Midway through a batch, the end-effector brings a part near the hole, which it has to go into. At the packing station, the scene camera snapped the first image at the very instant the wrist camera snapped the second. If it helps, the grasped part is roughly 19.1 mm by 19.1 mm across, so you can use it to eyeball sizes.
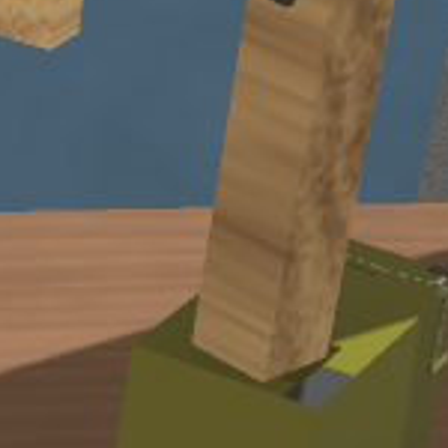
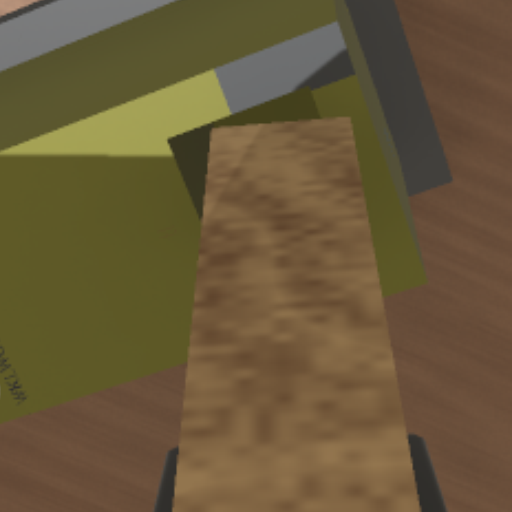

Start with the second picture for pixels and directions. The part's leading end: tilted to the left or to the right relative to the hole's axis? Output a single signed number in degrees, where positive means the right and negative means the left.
0

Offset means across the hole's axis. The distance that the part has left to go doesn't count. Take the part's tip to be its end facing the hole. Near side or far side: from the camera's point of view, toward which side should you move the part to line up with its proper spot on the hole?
Near side

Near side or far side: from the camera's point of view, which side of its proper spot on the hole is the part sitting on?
Far side

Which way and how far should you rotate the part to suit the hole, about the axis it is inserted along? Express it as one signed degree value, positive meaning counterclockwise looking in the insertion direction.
+16°

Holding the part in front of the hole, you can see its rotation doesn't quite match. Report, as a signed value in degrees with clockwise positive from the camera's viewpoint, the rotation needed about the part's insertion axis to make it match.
-16 degrees

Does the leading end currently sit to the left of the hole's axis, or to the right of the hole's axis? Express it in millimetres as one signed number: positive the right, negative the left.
+3.0
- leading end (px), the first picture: (258, 350)
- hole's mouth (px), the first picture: (273, 350)
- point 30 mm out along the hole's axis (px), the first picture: (298, 213)
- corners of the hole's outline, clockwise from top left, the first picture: (203, 352), (248, 316), (342, 347), (299, 385)
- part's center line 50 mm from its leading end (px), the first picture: (300, 118)
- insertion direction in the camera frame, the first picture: [-0.08, 0.84, 0.54]
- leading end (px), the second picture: (284, 187)
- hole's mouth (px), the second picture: (262, 180)
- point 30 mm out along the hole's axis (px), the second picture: (261, 262)
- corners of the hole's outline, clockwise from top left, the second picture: (166, 139), (309, 85), (357, 220), (219, 268)
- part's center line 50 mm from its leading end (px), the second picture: (290, 340)
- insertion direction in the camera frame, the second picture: [0.10, -0.47, 0.87]
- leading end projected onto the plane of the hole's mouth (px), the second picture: (284, 187)
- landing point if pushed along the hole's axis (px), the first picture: (258, 351)

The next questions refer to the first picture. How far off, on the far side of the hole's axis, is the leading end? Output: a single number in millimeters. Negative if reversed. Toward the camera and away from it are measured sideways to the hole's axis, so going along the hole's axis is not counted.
-1.6

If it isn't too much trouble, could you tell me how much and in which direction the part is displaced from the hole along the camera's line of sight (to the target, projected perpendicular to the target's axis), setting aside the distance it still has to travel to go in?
1.6 mm toward the camera

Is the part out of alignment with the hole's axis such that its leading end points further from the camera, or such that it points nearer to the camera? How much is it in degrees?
0°
